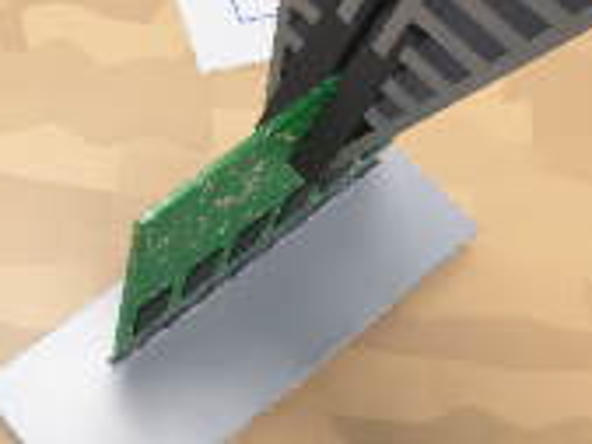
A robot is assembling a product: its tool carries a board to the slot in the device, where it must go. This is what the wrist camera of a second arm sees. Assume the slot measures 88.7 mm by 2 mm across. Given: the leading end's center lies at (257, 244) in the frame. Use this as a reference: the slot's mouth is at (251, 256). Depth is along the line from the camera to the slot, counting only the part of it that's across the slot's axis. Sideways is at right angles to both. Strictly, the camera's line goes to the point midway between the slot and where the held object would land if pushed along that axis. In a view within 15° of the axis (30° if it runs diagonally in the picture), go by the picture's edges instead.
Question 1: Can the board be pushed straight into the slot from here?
Yes. It's lined up and straight, so push it straight in.
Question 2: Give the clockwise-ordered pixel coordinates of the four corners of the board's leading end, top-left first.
(119, 345), (379, 146), (383, 151), (124, 351)
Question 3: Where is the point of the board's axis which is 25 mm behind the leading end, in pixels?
(280, 196)
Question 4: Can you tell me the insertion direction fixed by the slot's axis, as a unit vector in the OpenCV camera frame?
[-0.02, 0.36, 0.93]
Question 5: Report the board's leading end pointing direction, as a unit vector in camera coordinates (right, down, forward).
[-0.02, 0.35, 0.94]
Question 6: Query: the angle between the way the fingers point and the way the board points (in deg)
16
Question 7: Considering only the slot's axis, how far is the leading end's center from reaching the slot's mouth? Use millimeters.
7.3 mm
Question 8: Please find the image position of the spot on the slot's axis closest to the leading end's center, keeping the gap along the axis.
(257, 244)
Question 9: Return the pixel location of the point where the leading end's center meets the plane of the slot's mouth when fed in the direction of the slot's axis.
(251, 256)
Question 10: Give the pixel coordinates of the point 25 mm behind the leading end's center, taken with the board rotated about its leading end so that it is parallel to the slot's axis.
(279, 195)
